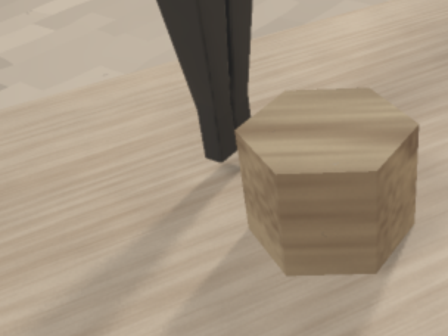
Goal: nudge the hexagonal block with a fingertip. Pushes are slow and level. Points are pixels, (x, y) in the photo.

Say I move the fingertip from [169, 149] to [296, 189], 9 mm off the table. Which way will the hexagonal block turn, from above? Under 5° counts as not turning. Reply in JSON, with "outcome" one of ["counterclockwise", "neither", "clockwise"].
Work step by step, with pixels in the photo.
In the photo, it goes mostly right.
The center of mass is at [328, 179]. Projected to the push's height, it's at [329, 200].
The push's line passes through the center of mass.
Pushing right, through the center of mass, slides it with almost no turn.
Answer: {"outcome": "neither"}
